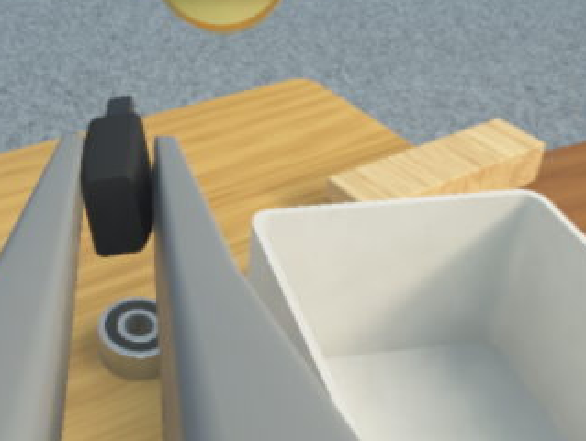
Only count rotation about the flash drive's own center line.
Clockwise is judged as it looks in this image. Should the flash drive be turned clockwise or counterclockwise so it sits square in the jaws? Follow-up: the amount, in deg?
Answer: 12 degrees clockwise
